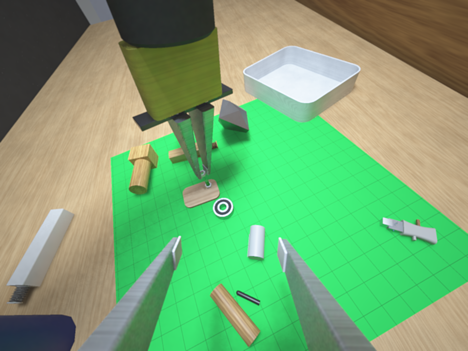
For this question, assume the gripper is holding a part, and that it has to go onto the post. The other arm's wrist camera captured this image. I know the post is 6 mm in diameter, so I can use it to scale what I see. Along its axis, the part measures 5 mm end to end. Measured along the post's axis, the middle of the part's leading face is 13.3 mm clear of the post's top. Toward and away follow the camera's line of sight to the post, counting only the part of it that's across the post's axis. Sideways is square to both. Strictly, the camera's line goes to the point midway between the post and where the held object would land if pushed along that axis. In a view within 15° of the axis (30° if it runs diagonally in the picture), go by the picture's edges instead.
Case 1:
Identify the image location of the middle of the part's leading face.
[202, 174]
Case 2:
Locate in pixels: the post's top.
[206, 180]
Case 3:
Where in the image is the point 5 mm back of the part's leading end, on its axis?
[201, 172]
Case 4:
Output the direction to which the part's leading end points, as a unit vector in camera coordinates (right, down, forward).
[0.24, 0.55, 0.80]
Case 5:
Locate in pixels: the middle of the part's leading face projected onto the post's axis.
[204, 176]
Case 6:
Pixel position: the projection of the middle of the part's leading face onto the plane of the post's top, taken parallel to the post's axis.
[205, 179]
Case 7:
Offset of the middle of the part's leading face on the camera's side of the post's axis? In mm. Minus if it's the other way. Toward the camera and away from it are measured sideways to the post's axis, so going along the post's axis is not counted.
-3.8
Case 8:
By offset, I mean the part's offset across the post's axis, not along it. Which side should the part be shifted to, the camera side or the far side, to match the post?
The camera side, 3.8 mm.
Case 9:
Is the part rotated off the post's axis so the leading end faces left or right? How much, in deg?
Hard to tell from this view: somewhere between 29 deg left and 30 deg right. I'd look again from closer, or from another side.
